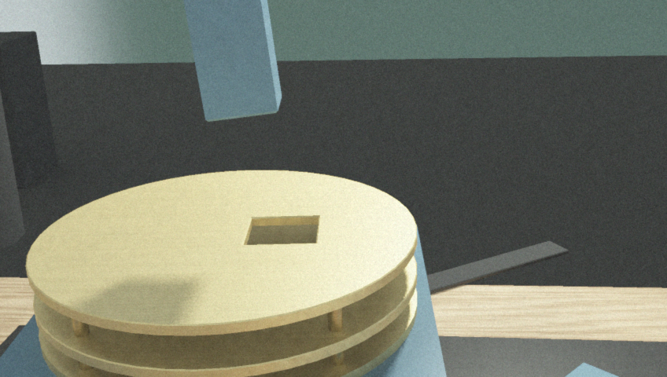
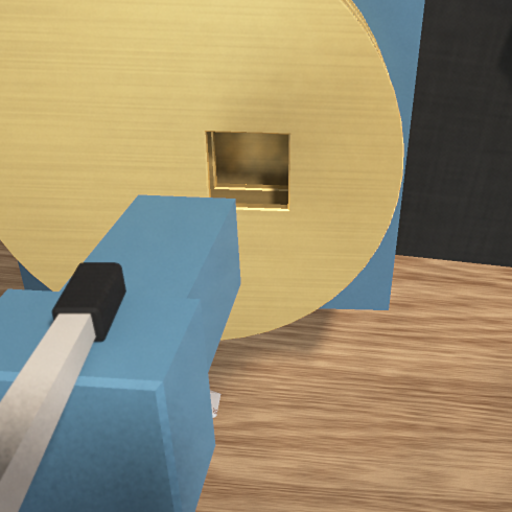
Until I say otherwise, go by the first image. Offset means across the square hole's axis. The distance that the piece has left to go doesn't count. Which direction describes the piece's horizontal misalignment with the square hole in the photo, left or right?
Left
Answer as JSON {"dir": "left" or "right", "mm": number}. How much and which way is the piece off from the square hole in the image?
{"dir": "left", "mm": 10.4}
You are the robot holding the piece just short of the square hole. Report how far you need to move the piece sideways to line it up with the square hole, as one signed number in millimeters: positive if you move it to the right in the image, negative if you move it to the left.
+10.4 mm
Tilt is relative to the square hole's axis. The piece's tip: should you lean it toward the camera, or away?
away
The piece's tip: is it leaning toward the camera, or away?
toward
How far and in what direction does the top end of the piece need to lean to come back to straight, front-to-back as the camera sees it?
2.6° toward the camera
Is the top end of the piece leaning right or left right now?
Left
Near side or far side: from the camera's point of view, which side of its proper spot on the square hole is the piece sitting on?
Far side
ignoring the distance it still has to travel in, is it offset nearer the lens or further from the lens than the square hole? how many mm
further from the lens, 2.3 mm
